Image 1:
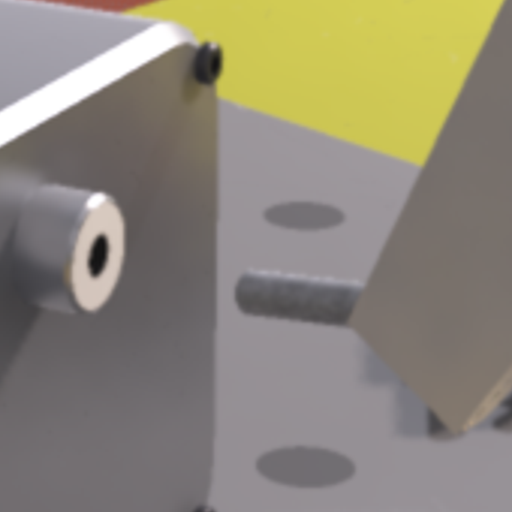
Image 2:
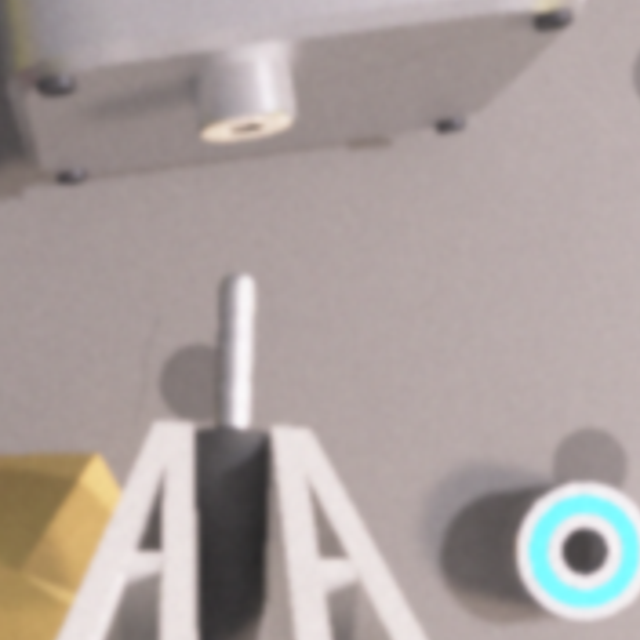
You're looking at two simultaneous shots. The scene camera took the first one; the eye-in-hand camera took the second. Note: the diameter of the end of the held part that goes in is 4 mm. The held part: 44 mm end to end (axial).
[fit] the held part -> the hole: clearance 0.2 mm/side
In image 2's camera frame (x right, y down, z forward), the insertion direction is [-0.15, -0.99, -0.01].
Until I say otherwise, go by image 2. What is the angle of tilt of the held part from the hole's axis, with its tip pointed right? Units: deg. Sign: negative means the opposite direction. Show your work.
Tip at (237, 277)
30 mm back along its center line: (227, 541)
If it were straight, that would be at (276, 540)
The difference has a component of 47.4 px left
At about 8.98 px/mm, that's 47.4 / 8.98 = 5.3 mm
Its tail end leans asin(5.3 / 30) = 10° that way, so its tip points right
Final answer: +10
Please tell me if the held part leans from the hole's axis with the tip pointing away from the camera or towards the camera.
Away
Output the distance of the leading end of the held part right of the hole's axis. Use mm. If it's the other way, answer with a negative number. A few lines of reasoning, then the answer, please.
Tip at (237, 277), hole at (246, 128)
Gap along the axis ≈ 16.7 mm
Pushed straight in, it lands at (215, 130)
Its miss has a component of 31.5 px left
Scale that way ≈ 8.85 px/mm
Offset = 31.5 / 8.85 = 3.6 mm
Final answer: -3.6
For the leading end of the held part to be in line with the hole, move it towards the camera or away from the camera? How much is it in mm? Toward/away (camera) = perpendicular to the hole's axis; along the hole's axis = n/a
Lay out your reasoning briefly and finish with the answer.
Image 2: tip at (237, 277), hole at (246, 128)
Image 1: tip at (243, 291), hole at (98, 255)
Let g be the gap along the axis, d the offset away from image 2's camera, and s the offset to the right in image 2
s ≈ -3.6 mm
In image 2 it looks 16.0 mm out along the axis: 0.98 g + 0.2 d = 16.0
In image 1 it looks 0.6 mm across the axis (down is positive): 0.87 d - 0.49 s = 0.6
Solving: g = 16.6 mm, d = -1.3 mm
Final answer: Away, 1.3 mm
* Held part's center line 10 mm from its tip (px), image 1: (335, 302)
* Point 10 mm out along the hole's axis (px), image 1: (194, 275)
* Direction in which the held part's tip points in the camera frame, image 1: [-0.70, -0.03, 0.71]
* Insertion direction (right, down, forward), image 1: [-0.84, -0.13, 0.53]
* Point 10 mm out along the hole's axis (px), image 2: (259, 215)
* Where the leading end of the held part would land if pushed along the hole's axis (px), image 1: (79, 258)
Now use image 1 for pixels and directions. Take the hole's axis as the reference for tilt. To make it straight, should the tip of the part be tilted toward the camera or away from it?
The tip should be tilted 14° toward the camera.
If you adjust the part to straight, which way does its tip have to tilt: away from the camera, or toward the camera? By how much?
Toward the camera, 14 degrees
